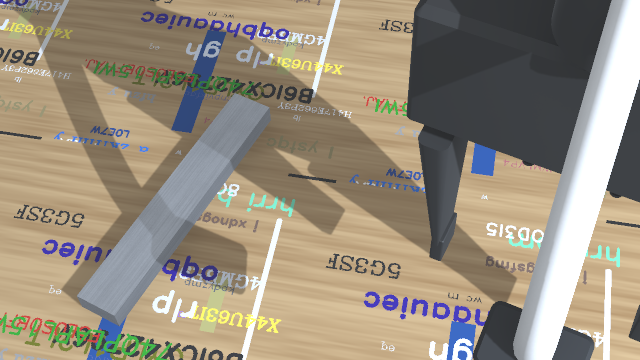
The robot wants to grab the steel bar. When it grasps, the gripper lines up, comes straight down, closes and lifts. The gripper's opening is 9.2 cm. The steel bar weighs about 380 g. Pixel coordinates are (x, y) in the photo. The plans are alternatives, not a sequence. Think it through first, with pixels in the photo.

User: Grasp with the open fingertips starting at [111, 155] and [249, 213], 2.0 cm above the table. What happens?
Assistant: Way in: clear.
Between the pads: nothing. They close 0.8 cm short of it.
Answer: The fingers miss it, and close on air.

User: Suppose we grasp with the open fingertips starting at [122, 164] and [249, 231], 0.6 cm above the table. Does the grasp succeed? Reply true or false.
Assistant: Way in: clear.
The fingers overlap it by 0.6 cm from their tips.
Width at the pads: 2.5 cm
Once gripped, the pads press on it head-on.
Weight: about 380 g
Center of mass: [181, 201], 0.3 cm horizontally from the middle of where it's gripped
The pads can hold that.
Answer: true

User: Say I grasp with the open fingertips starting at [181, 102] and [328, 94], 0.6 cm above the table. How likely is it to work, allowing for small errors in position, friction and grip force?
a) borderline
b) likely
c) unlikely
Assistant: Way in: clear.
The fingers overlap it by 0.6 cm from their tips.
They meet a corner or a slope.
That's too steep for friction to hold.
Answer: c
